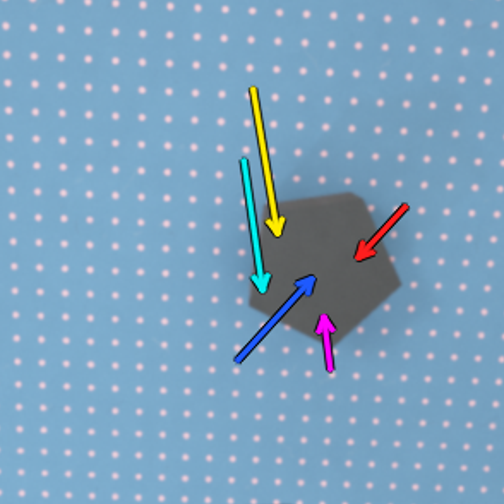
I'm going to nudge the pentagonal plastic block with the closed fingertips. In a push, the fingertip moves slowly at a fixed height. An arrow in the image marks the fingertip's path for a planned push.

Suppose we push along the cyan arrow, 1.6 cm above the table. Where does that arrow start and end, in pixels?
From (243, 160) to (262, 289)

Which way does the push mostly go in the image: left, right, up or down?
down

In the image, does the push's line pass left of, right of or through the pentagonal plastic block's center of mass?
Left of it

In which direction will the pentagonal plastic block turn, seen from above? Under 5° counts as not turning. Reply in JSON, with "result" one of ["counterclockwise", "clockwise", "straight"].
{"result": "counterclockwise"}
